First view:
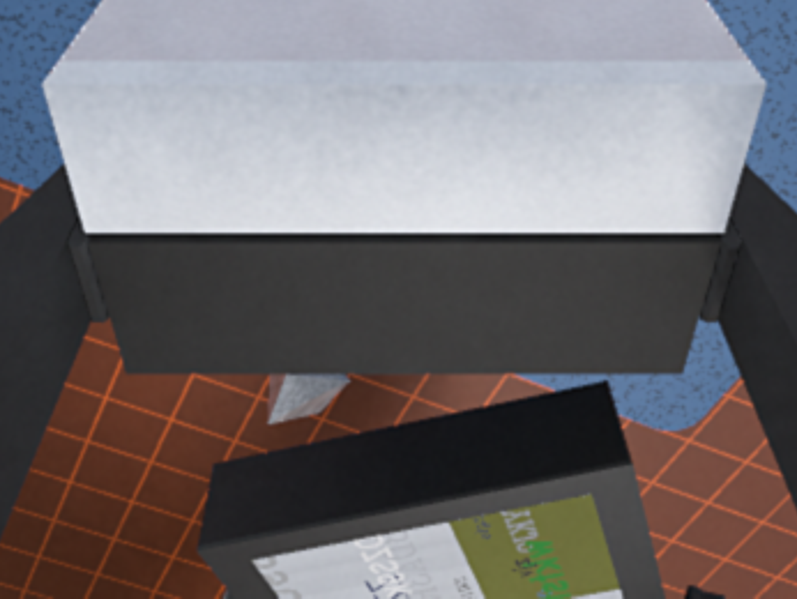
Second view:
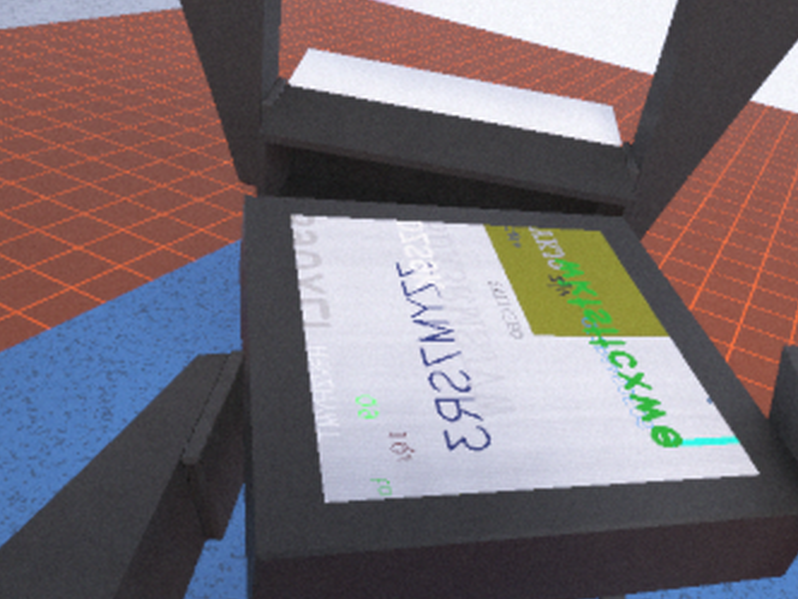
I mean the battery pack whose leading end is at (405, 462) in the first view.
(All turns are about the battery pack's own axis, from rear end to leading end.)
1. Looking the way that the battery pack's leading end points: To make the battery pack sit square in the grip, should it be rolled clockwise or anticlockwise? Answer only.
Anticlockwise
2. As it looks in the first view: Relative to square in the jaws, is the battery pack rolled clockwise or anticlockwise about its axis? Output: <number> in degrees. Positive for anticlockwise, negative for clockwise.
+15
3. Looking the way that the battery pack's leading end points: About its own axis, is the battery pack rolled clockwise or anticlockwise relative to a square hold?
Clockwise
